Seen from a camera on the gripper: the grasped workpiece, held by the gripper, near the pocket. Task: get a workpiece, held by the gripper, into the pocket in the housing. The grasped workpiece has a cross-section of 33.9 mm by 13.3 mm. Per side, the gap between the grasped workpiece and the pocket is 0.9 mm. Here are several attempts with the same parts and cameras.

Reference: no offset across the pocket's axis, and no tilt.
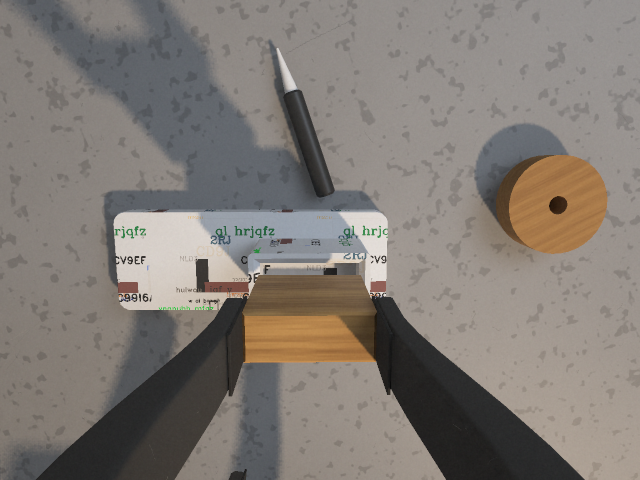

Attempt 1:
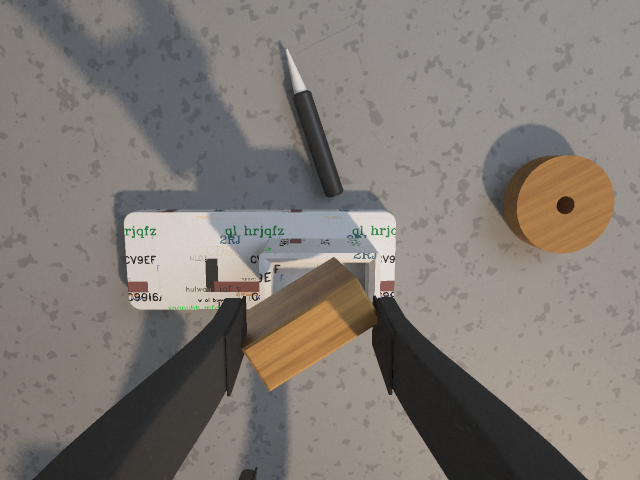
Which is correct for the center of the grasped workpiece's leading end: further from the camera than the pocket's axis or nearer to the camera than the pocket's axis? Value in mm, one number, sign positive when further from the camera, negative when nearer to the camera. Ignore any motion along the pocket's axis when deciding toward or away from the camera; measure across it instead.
1.7

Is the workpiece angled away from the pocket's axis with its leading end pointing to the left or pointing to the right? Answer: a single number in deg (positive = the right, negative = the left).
-6

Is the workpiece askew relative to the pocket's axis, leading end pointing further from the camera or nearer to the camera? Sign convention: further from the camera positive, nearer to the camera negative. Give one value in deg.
4

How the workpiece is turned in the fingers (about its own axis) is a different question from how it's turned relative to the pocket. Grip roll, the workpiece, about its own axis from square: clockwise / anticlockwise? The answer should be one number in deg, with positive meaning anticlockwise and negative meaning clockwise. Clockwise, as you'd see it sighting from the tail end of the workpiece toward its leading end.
31

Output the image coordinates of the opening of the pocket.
(320, 284)

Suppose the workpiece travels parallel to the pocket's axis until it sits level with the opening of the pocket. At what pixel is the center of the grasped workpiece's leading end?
(301, 289)

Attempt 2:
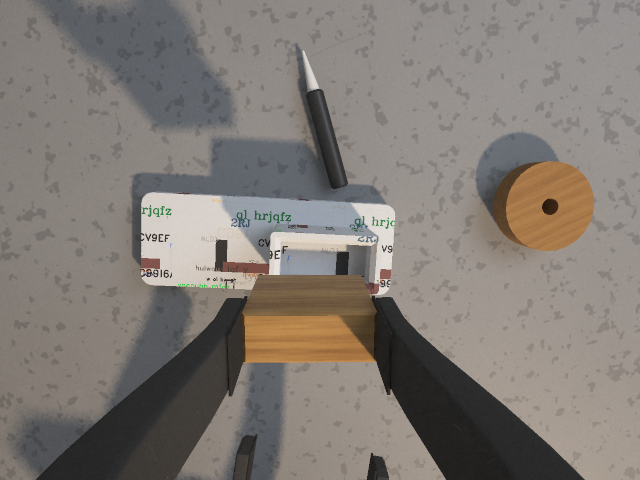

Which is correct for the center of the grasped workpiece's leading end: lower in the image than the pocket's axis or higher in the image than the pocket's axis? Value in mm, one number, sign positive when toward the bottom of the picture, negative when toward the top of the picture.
5.1

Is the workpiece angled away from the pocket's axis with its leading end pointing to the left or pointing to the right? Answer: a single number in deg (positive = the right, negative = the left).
1

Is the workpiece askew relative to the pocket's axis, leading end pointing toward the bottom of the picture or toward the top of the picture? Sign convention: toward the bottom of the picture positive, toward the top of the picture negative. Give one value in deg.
-2

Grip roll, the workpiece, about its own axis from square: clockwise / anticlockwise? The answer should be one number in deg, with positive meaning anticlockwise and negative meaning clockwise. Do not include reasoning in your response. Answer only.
0

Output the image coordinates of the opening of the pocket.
(325, 263)

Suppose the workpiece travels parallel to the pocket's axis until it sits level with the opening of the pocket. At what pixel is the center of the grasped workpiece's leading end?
(307, 276)
